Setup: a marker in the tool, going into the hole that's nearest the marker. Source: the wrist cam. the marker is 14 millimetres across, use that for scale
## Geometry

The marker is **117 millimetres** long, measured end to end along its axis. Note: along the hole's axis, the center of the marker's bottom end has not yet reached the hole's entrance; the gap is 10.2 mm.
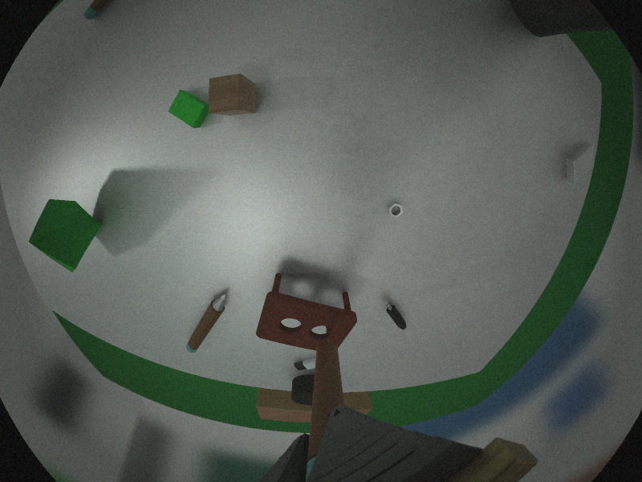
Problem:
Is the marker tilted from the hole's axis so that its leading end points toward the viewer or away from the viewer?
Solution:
Away

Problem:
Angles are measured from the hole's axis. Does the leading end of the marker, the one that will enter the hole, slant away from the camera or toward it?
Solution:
away

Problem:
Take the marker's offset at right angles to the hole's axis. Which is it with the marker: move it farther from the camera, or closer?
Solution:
Move it farther from the camera, 4.7 mm.

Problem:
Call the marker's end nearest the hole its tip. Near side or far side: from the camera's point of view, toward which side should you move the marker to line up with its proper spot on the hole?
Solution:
Far side
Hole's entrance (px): (321, 333)
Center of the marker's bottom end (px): (327, 340)
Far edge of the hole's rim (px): (321, 339)
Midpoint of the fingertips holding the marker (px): (322, 427)
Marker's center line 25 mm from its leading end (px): (327, 356)
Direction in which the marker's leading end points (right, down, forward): [0.00, 0.00, 1.00]
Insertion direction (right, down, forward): [-0.04, -0.48, 0.88]
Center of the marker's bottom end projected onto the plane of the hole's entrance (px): (326, 329)
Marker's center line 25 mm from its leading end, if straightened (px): (328, 369)
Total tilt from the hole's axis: 29 degrees
